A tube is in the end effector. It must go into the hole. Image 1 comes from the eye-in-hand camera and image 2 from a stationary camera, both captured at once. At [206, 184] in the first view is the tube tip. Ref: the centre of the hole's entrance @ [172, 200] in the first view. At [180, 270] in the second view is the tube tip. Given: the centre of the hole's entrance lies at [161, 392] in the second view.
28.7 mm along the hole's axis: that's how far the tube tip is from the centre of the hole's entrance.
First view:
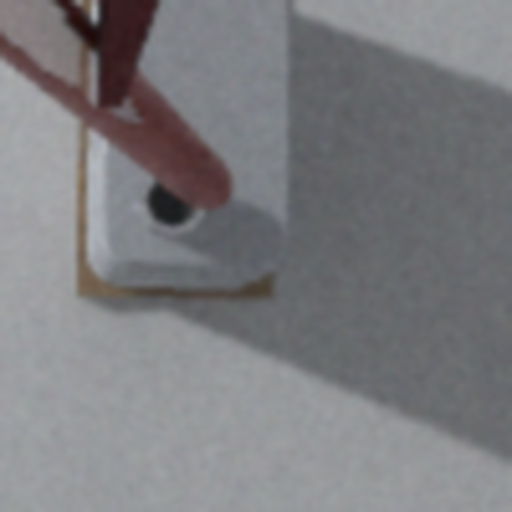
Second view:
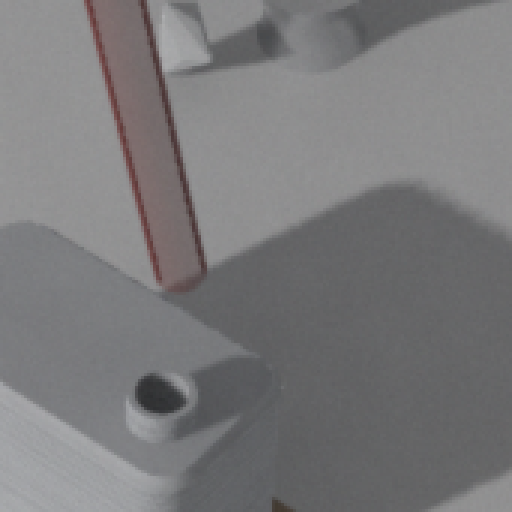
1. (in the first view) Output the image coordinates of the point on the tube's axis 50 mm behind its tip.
[152, 134]
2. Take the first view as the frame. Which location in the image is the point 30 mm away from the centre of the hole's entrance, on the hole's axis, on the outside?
[190, 177]
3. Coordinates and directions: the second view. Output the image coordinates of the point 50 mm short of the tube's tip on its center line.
[138, 98]
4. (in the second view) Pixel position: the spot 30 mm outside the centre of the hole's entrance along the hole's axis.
[166, 272]
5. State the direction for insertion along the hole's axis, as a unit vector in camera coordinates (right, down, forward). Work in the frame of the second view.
[-0.06, 0.65, 0.76]
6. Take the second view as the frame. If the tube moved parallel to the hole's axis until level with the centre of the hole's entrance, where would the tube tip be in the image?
[175, 385]
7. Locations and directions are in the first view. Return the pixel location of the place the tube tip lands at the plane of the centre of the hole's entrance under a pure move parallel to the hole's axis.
[187, 205]
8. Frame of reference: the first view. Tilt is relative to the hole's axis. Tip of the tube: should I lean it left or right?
Left.
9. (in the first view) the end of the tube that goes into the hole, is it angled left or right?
right
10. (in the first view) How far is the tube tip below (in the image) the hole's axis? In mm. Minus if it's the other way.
0.8
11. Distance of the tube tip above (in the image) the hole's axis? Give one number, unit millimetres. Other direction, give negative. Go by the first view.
-0.8
